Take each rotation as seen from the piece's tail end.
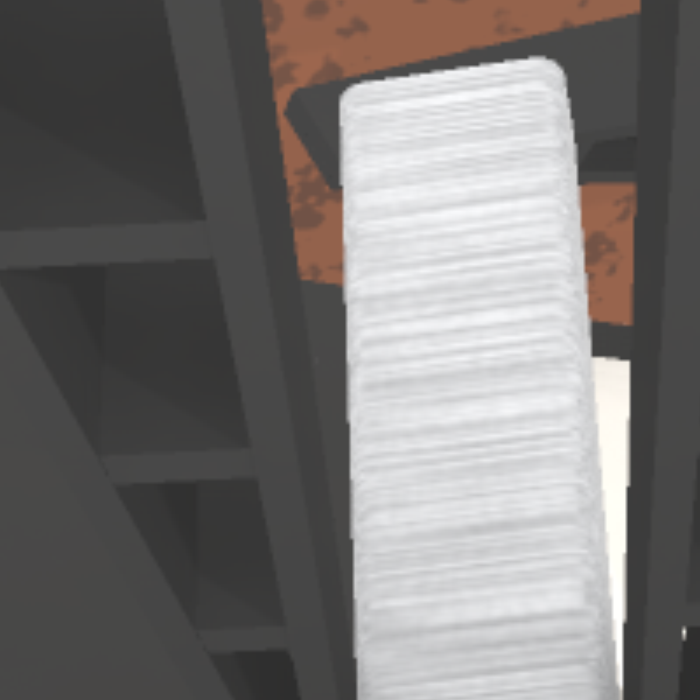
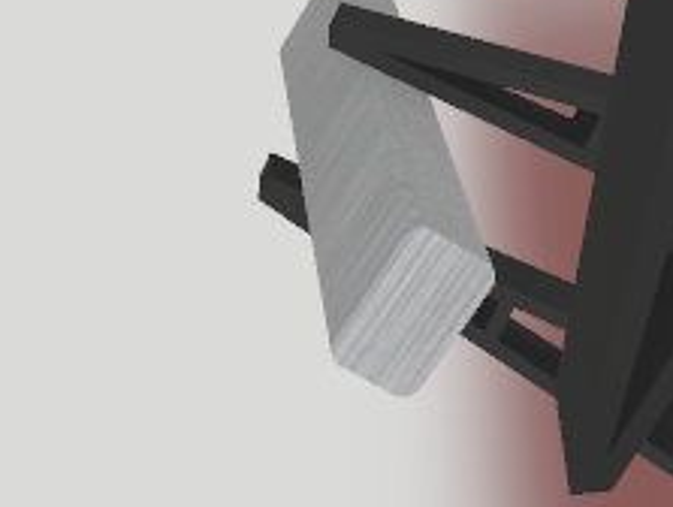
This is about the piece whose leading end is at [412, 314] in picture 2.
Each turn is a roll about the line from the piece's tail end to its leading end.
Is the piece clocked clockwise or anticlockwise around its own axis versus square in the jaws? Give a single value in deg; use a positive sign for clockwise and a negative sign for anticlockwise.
-7
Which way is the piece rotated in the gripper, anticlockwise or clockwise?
Anticlockwise
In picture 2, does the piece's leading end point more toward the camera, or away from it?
Toward
